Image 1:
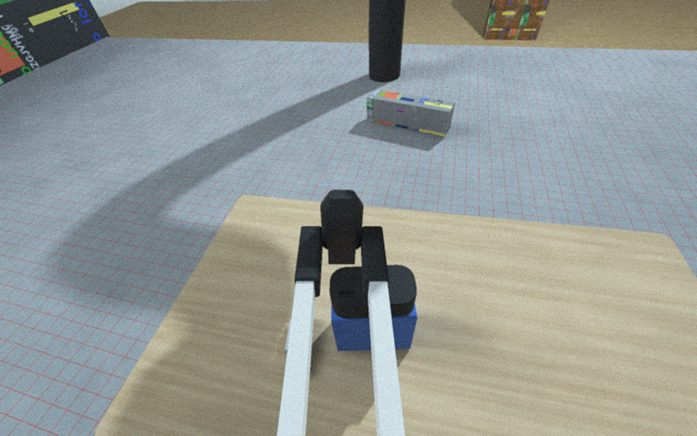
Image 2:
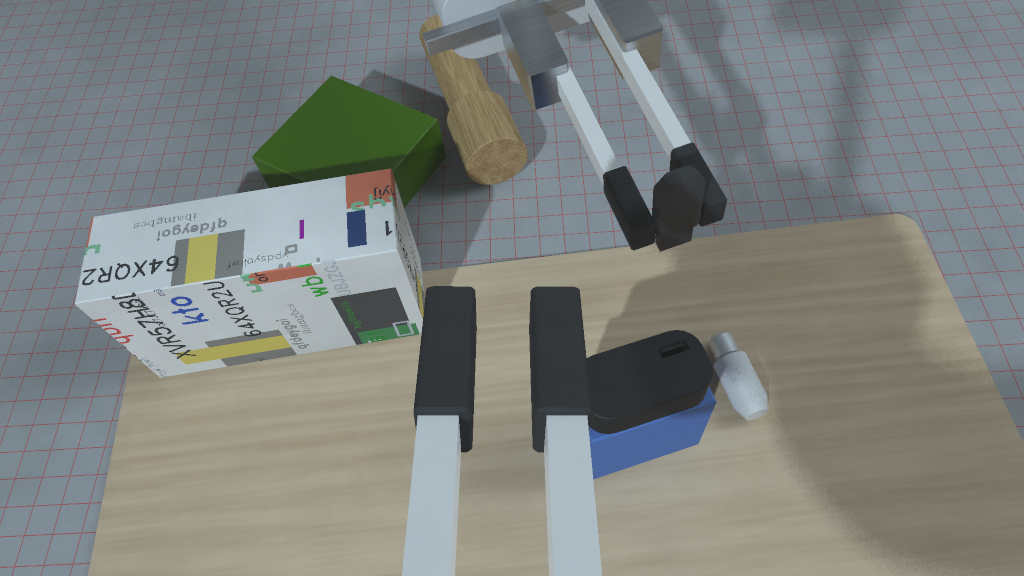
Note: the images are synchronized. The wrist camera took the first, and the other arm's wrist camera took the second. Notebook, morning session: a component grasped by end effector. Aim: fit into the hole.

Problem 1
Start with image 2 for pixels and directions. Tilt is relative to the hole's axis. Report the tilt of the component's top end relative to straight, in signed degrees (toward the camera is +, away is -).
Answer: +4°
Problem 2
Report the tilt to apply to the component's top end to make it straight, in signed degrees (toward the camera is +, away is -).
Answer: -4°
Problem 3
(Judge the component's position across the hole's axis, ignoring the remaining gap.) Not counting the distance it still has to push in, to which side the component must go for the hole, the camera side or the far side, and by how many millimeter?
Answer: To the camera side, 12 mm.
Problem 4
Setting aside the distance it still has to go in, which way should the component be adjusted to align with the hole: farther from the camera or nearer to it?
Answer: Nearer
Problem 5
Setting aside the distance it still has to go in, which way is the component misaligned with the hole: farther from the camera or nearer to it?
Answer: Farther
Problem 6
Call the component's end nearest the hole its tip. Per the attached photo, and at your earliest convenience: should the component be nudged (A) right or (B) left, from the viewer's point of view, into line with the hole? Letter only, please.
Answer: A
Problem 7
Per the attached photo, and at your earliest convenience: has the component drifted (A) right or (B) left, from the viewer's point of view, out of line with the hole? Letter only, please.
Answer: B
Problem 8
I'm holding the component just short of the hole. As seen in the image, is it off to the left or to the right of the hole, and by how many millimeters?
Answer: To the left, 9 mm
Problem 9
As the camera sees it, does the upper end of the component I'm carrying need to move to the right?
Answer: Yes
